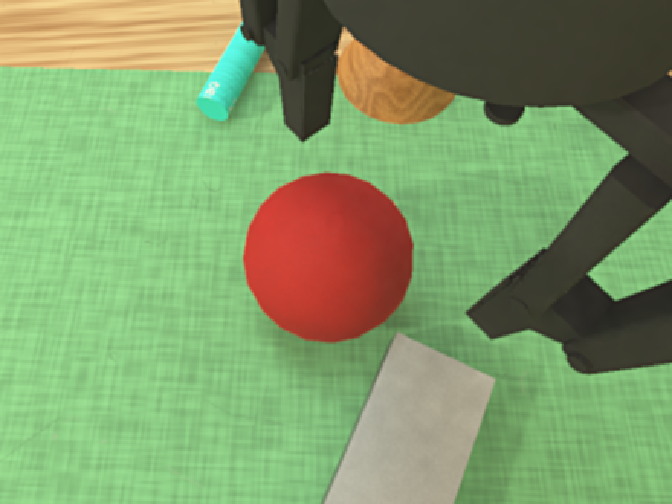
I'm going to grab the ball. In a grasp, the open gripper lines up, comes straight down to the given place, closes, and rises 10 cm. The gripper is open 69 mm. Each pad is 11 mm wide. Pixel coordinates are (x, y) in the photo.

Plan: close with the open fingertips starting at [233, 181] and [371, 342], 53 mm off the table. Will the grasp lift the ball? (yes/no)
no
